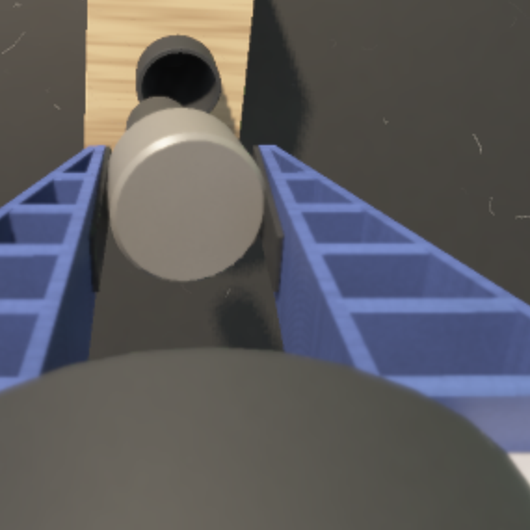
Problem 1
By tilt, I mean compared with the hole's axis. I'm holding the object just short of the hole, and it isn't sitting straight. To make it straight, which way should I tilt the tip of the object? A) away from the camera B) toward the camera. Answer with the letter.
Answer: B

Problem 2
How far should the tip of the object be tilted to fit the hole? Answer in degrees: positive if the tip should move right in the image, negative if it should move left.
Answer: +7°

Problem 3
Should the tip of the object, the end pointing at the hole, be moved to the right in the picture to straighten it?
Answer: Yes

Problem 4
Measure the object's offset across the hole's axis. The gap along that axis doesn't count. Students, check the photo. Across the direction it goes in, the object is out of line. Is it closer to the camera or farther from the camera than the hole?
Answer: Farther

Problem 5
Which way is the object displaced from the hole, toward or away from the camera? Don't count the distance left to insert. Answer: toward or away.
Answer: away

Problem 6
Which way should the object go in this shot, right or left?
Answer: It should go right.

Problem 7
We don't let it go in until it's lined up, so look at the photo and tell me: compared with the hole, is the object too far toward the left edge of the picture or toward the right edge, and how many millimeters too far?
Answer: Toward the left edge, 6.7 mm
